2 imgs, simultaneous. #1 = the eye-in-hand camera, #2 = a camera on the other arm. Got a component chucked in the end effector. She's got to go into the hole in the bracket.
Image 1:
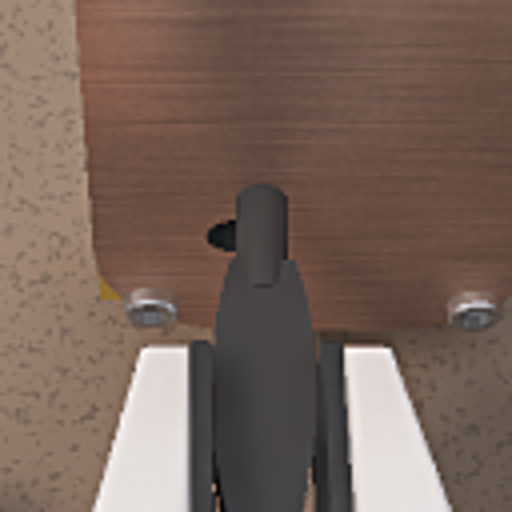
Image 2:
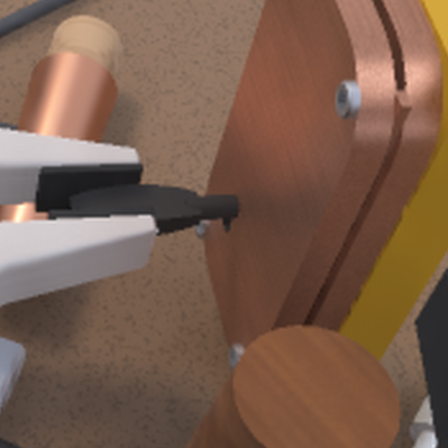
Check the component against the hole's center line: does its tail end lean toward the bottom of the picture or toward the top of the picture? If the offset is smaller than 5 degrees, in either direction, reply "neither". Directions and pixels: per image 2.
neither
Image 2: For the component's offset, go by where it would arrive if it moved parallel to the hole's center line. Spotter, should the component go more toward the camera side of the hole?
No
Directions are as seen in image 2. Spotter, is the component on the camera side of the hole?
Yes
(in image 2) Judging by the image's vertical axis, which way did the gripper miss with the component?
Up
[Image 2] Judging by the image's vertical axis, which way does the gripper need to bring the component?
Down
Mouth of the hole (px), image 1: (234, 236)
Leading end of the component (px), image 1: (261, 198)
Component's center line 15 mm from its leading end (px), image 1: (262, 343)
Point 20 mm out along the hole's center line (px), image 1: (237, 425)
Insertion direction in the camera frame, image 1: [0.01, -0.88, 0.48]
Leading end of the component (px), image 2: (235, 206)
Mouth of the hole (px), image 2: (226, 219)
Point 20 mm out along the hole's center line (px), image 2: (128, 223)
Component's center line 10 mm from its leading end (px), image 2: (185, 208)
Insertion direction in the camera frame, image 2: [0.99, -0.05, 0.15]
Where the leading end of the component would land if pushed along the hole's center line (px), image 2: (236, 206)
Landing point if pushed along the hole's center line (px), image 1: (261, 196)
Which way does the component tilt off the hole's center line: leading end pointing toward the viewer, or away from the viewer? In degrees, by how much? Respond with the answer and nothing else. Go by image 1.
1 degree toward
